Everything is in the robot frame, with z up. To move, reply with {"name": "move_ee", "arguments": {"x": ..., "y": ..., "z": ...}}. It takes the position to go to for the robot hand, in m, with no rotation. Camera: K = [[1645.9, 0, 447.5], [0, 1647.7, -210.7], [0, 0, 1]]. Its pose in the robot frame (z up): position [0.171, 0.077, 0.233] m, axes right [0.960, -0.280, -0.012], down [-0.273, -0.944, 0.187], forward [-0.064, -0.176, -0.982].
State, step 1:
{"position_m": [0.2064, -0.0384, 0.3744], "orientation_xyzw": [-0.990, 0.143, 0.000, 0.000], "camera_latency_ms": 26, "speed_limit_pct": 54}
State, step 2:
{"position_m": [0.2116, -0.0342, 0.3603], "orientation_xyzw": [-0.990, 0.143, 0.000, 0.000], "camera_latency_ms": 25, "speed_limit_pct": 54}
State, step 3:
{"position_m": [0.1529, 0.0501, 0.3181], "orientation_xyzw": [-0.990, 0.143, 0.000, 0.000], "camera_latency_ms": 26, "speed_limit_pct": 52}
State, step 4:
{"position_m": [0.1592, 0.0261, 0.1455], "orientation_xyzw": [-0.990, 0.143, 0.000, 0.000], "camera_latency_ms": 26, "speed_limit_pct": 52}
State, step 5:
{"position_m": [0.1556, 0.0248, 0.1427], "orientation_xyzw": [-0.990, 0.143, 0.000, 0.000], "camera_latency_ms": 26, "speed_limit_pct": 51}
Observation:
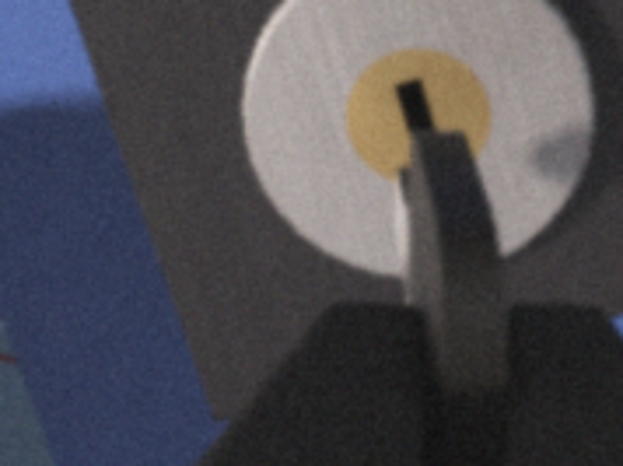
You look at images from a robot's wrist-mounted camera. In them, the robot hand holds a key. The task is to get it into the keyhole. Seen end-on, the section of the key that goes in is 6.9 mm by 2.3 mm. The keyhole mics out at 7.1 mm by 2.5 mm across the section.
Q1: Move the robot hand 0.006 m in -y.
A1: {"name": "move_ee", "arguments": {"x": 0.1556, "y": 0.0188, "z": 0.1427}}
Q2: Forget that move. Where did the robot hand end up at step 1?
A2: [0.2064, -0.0384, 0.3744]
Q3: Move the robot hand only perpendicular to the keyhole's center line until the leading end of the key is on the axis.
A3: {"name": "move_ee", "arguments": {"x": 0.1571, "y": 0.0278, "z": 0.1427}}
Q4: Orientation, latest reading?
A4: [-0.990, 0.143, 0.000, 0.000]
